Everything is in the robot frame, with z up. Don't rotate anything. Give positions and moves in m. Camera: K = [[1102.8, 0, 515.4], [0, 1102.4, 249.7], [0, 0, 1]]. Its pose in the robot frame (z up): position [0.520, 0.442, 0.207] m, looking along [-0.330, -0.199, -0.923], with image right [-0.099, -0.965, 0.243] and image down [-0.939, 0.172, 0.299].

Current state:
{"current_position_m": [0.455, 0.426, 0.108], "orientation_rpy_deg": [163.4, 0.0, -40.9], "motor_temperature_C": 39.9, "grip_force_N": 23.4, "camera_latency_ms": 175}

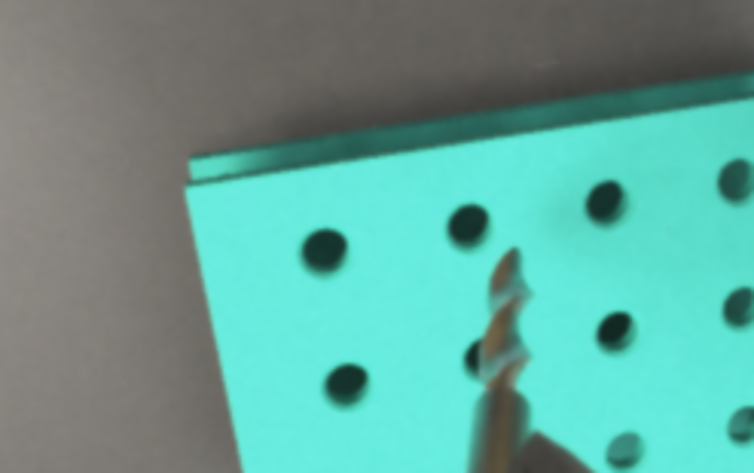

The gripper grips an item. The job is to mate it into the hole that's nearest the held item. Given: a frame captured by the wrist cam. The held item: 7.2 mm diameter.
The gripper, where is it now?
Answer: [0.455, 0.426, 0.108]
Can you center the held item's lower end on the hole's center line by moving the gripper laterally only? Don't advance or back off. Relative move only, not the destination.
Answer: [0.002, 0.003, 0.000]
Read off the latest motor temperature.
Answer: 39.9 C
